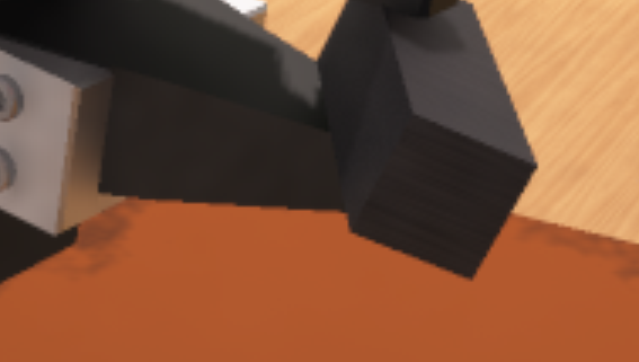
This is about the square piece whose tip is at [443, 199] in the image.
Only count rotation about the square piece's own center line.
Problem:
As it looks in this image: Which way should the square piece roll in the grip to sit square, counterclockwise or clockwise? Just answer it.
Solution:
Counterclockwise
